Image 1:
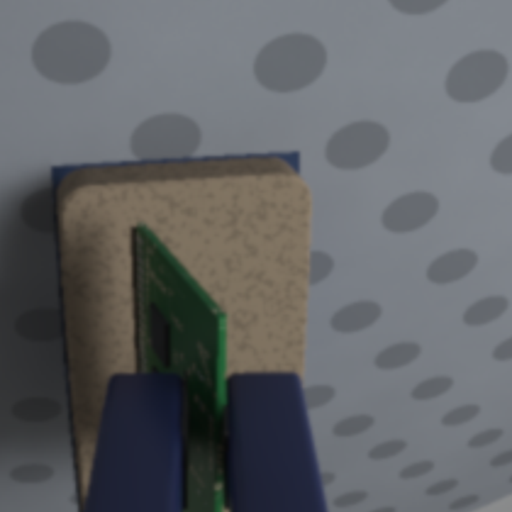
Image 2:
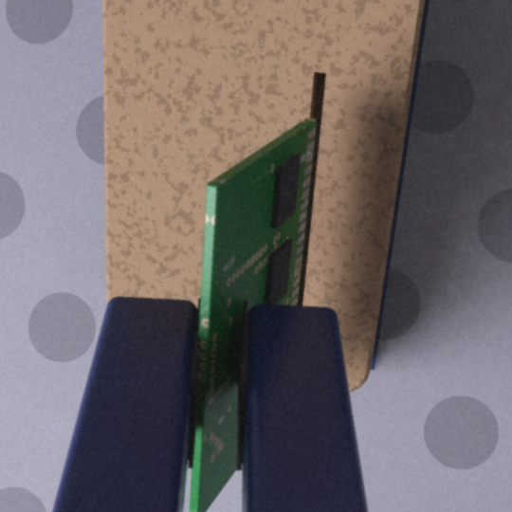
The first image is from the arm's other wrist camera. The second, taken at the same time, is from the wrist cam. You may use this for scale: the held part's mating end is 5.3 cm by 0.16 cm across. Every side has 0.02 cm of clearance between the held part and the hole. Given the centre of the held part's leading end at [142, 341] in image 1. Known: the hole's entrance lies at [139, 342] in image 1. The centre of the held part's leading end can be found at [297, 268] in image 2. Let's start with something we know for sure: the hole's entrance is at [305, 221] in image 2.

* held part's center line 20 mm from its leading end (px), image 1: [177, 392]
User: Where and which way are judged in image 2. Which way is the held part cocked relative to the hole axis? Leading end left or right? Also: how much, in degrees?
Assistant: 12° right
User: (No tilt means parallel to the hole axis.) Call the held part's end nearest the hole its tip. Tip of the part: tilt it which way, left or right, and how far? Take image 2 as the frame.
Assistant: 12° to the left
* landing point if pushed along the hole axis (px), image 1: [137, 321]
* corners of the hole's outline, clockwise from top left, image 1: [130, 228], [140, 227], [147, 442], [138, 443]
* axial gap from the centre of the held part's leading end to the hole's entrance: 9.2 mm
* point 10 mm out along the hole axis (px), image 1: [145, 365]
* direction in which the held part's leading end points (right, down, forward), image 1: [-0.37, -0.34, 0.86]
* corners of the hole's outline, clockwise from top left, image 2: [313, 73], [326, 74], [298, 348], [287, 347]
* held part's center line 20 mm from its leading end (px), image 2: [255, 312]
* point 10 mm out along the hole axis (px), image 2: [297, 243]
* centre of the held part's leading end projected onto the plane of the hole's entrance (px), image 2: [303, 247]
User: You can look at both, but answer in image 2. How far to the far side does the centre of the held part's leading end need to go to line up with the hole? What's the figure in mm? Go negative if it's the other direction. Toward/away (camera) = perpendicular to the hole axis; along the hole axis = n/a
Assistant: -5.0
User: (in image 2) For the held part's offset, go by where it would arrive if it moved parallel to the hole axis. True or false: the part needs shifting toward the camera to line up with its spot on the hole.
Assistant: True
